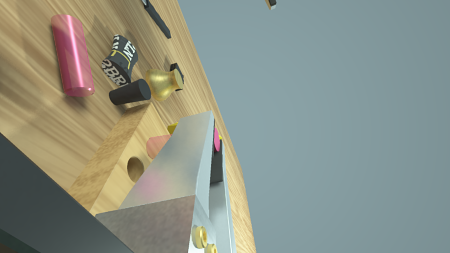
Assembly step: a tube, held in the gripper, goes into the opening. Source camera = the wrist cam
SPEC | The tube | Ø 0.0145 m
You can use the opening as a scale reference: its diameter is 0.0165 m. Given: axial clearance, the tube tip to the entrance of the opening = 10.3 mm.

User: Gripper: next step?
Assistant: Tilt the tube's tail end 5° up in the image and 3° away from the camera, pivoting on its tip. Shift the tube 11 mm down in the image and 5 mm towards the camera. Then slide it straight in.
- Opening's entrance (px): [136, 169]
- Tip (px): [152, 148]
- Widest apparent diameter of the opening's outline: 26 px
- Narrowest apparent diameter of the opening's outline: 16 px
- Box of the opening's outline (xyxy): [127, 156, 143, 182]
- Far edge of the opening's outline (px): [143, 166]
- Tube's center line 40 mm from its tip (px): [211, 140]
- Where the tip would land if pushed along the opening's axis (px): [137, 151]
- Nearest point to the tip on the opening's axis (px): [151, 165]
